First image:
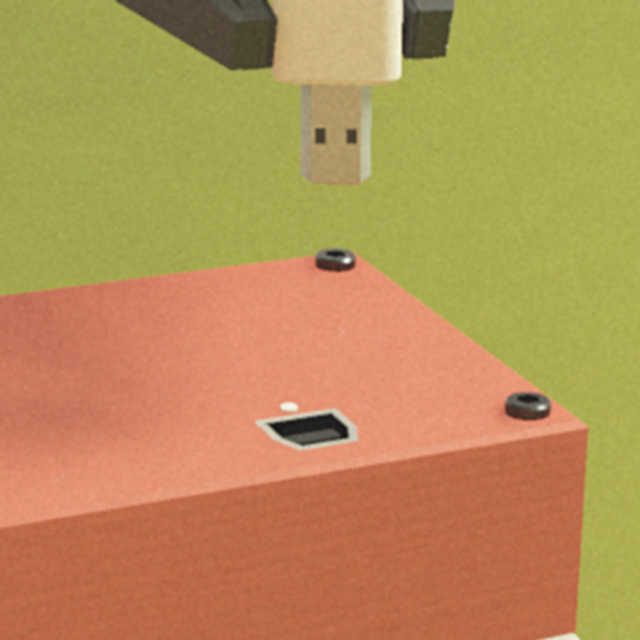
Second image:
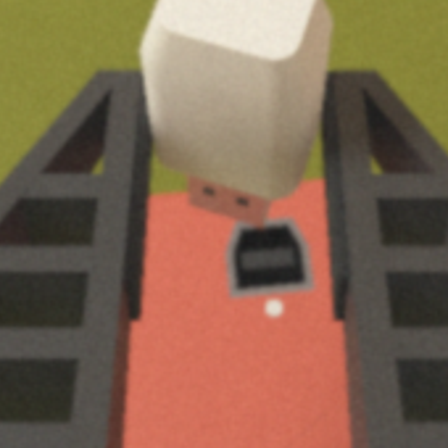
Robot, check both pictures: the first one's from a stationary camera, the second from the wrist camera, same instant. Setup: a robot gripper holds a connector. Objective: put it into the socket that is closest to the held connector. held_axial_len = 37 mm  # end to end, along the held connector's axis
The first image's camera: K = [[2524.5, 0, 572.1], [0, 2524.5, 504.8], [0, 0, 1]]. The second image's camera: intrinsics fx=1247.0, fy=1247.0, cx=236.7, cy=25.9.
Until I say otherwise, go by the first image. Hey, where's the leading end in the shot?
[335, 175]

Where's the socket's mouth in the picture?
[312, 430]

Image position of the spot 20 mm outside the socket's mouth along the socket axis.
[314, 271]

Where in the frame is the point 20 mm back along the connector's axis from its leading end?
[336, 3]

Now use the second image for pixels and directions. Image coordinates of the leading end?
[237, 186]

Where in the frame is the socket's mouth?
[267, 256]

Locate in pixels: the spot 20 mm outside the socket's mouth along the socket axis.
[270, 191]

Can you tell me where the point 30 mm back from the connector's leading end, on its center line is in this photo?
[237, 44]

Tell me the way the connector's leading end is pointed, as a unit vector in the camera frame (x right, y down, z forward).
[0.00, 0.50, 0.86]

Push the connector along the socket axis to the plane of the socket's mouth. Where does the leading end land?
[238, 285]

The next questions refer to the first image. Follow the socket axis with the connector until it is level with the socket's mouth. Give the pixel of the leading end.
[331, 414]

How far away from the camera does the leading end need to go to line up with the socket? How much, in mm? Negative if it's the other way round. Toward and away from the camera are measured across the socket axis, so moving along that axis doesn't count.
-4.8

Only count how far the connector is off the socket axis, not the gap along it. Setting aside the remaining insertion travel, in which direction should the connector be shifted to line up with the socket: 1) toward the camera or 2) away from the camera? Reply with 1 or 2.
1

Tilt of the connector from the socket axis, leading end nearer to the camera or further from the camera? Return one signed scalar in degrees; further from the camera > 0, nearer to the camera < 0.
-1

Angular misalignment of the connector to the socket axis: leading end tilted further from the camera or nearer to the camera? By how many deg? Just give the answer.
nearer, 1°

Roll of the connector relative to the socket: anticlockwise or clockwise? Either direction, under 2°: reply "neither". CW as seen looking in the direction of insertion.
clockwise

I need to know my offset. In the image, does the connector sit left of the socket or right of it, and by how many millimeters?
Right of it, 2.3 mm

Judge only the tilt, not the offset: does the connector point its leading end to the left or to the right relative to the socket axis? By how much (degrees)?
right, 1°
